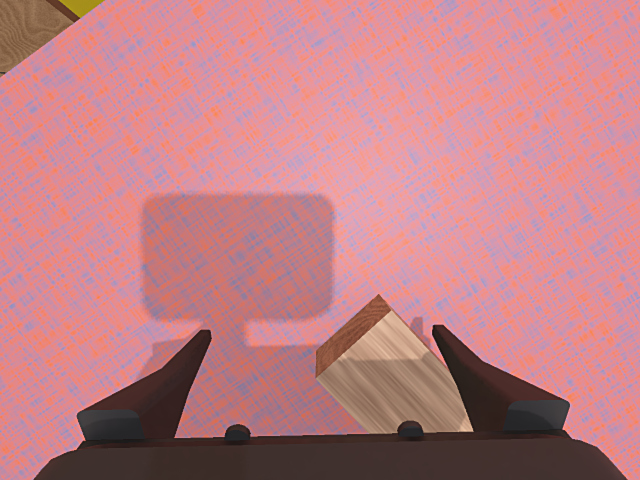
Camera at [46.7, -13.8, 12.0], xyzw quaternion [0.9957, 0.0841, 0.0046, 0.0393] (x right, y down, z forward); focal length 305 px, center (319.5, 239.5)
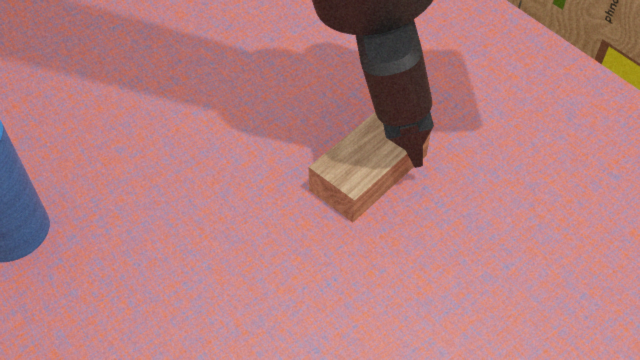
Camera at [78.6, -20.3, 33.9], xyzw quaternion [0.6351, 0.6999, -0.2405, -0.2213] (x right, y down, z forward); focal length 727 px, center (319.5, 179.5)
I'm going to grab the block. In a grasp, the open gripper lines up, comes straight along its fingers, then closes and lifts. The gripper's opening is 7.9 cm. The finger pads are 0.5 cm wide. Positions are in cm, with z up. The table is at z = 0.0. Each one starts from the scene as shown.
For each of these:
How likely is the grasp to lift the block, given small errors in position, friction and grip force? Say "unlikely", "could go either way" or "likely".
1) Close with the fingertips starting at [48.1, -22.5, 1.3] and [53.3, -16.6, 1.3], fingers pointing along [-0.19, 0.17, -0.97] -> likely
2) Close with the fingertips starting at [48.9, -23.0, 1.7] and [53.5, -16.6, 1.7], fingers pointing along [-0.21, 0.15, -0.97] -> likely
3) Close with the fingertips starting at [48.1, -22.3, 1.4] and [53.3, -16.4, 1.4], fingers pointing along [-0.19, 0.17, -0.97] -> likely
